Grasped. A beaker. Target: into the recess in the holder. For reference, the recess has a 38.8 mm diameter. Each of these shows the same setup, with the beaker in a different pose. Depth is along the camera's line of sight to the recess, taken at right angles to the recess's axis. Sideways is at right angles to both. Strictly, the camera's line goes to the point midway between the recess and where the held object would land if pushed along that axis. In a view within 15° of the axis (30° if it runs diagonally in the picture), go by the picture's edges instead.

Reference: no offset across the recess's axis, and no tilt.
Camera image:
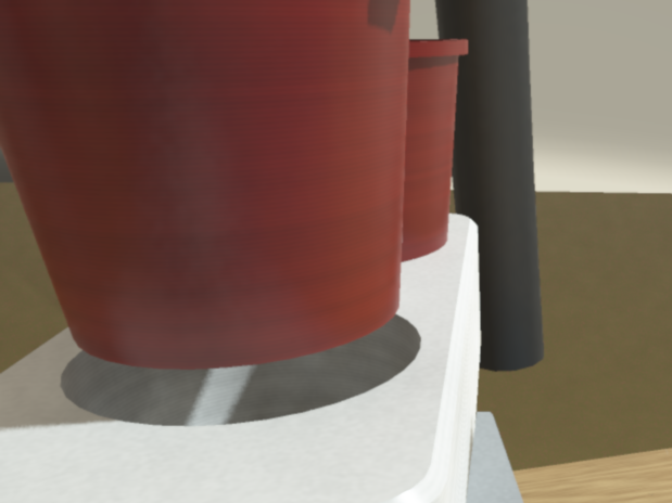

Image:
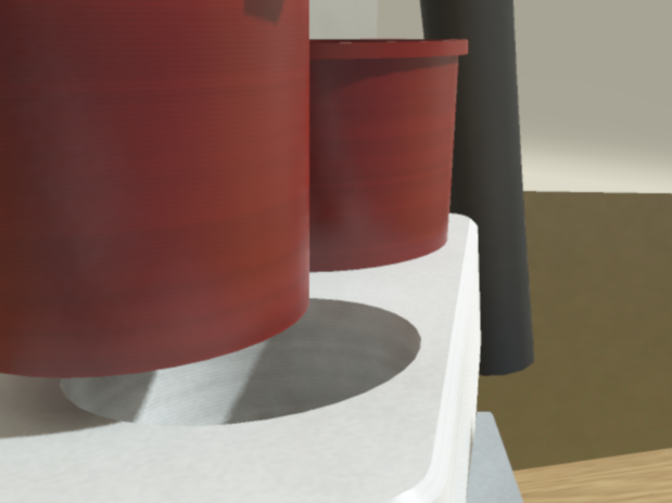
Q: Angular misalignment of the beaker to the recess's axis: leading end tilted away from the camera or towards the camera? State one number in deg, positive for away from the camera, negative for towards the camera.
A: 1
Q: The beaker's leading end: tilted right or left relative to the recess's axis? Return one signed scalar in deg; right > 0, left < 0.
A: 0

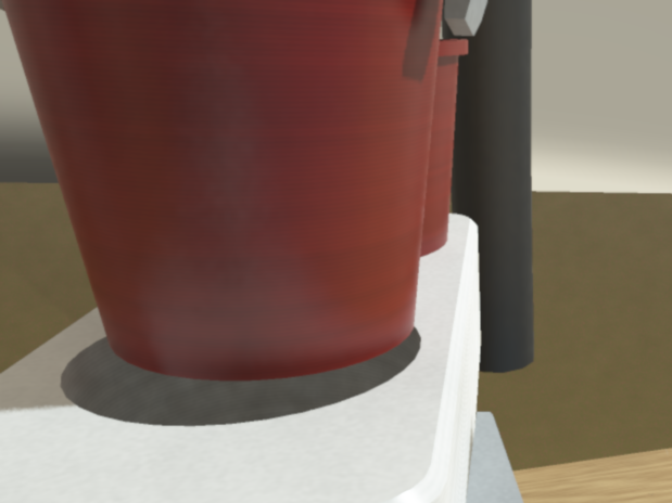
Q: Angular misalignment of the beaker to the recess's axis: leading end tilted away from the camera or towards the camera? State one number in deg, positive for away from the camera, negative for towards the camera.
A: 1
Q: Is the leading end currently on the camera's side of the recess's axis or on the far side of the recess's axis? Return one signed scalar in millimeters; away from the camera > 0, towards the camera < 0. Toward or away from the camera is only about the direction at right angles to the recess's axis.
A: 4.3
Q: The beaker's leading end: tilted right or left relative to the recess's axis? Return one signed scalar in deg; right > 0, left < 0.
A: -2

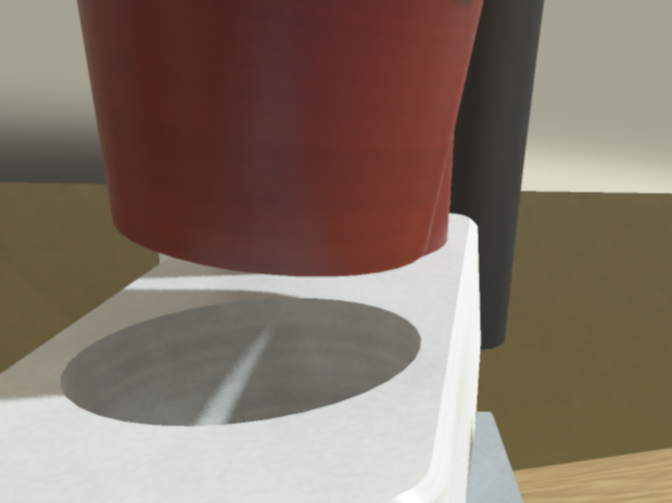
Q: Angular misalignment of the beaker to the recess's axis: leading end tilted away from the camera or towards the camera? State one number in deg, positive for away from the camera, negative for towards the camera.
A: 4
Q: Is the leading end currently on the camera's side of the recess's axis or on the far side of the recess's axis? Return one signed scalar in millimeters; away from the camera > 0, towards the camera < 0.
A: 5.7
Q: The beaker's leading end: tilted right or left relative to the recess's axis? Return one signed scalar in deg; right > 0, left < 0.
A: -9

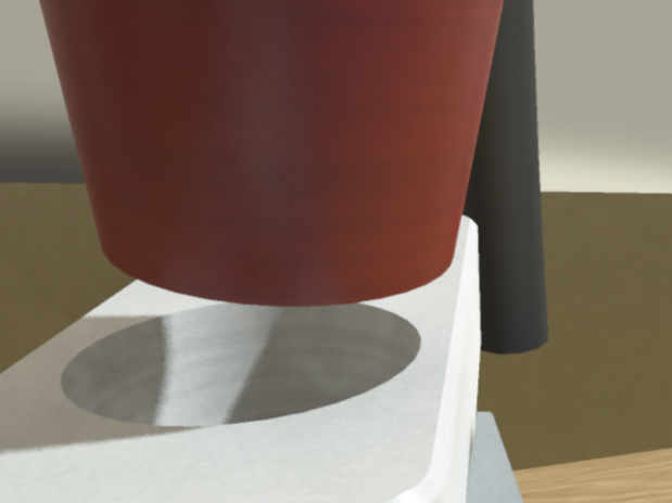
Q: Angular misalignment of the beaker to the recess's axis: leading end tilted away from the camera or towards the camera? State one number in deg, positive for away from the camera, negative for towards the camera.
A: 6
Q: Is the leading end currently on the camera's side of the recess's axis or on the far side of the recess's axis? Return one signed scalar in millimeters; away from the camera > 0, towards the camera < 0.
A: -5.6
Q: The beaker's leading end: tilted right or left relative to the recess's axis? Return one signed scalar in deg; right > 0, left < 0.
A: -6

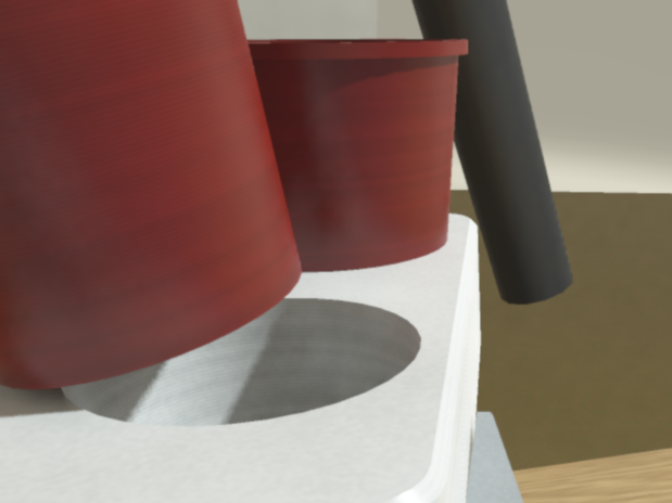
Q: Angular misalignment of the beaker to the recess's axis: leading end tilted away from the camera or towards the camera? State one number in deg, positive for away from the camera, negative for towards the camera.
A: 0
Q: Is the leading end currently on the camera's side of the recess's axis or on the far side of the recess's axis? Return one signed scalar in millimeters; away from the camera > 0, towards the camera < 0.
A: 5.4
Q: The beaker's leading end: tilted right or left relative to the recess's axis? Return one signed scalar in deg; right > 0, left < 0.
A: 12

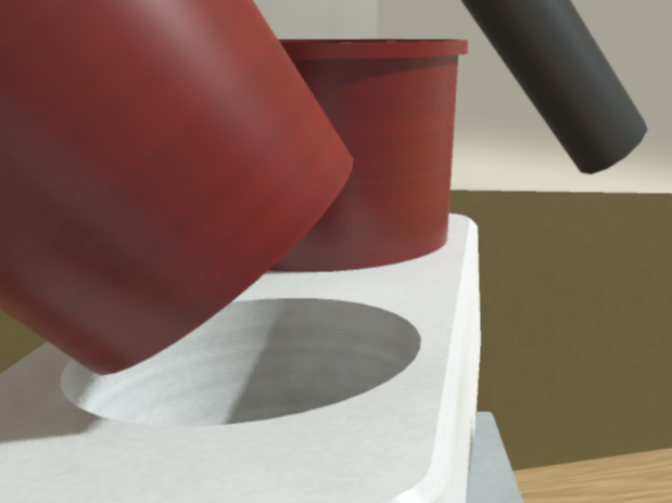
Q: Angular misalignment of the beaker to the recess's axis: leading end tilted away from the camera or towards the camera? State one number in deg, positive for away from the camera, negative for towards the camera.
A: 1
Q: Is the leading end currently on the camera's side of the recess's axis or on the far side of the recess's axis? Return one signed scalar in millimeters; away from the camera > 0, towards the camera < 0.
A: -2.7
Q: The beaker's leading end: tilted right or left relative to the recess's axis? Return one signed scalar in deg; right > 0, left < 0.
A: 34

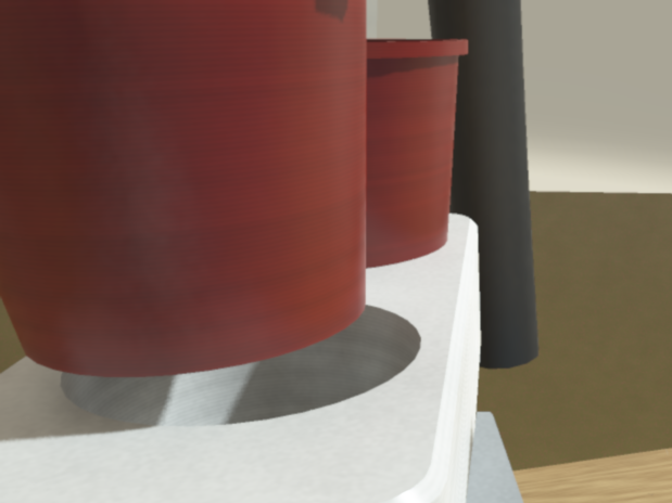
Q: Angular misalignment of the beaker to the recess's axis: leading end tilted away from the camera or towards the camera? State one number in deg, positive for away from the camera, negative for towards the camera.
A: 0
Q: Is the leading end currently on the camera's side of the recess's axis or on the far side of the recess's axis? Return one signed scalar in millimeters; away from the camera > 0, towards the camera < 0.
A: -1.7
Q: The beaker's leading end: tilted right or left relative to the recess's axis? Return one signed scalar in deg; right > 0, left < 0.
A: 1
